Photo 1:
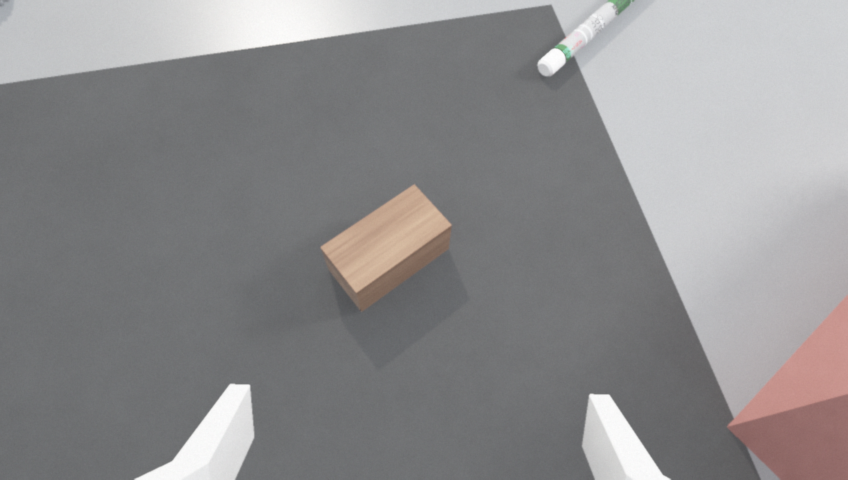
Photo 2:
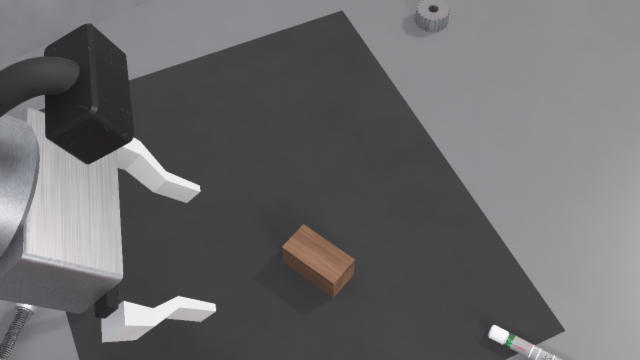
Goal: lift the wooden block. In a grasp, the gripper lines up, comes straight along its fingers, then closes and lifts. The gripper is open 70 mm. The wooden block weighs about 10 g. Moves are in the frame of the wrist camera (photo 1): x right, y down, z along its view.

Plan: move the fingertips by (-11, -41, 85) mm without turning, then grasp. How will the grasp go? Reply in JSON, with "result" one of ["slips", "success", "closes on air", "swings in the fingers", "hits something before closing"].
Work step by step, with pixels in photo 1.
Open fingertips: (294, 226) and (487, 231)
Their height above the table: 12 mm
Way in: clear.
The fingers overlap it by 17 mm from their tips.
Width at the pads: 44 mm
Once gripped, the pads press on it head-on.
Weight: about 10 g
Center of mass: (388, 248)
The pads can hold that.
Answer: {"result": "success"}
